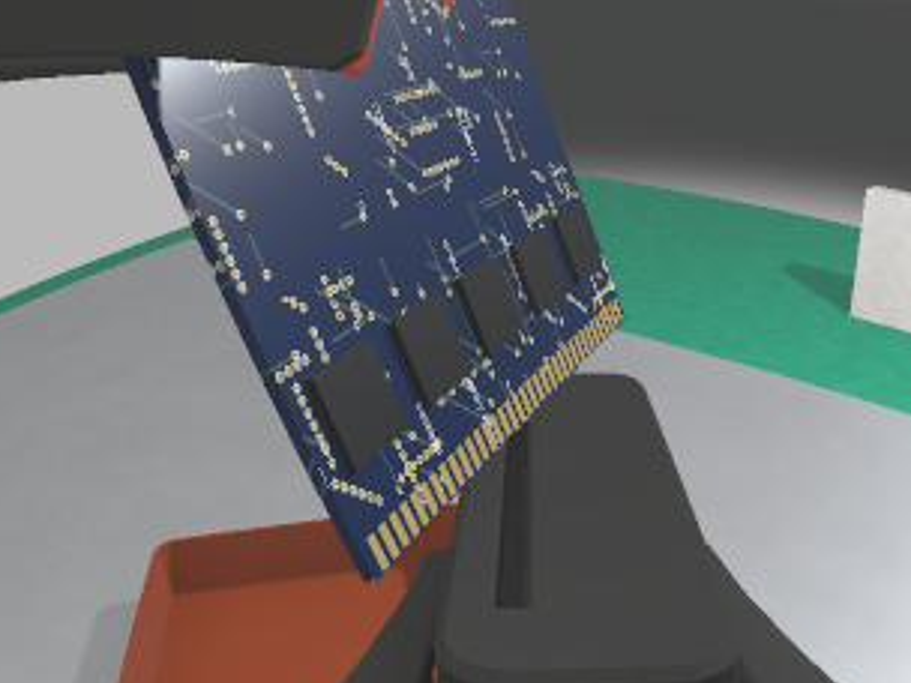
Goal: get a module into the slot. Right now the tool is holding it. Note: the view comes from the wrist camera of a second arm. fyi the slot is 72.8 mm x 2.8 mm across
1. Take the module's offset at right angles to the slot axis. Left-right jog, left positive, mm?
1.4 mm

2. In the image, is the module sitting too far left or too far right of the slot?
Right

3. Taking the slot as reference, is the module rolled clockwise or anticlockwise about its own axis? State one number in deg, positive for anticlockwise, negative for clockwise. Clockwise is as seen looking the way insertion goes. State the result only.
-26

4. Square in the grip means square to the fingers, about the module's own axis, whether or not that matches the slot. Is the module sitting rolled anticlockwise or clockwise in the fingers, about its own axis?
Clockwise

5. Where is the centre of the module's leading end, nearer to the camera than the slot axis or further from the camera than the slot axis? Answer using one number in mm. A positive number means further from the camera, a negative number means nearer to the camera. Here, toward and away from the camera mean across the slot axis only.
-0.2

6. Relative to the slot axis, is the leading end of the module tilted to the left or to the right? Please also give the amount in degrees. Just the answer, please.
20° right

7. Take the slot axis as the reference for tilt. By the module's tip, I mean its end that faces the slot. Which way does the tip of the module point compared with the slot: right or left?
Right

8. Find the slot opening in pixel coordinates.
(515, 459)

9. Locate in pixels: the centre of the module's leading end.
(525, 418)

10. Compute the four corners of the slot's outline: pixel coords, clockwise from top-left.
(511, 381), (528, 381), (524, 602), (493, 603)

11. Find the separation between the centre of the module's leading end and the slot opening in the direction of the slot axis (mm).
5.5

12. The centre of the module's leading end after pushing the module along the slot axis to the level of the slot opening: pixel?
(526, 460)

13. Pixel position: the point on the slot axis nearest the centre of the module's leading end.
(514, 417)
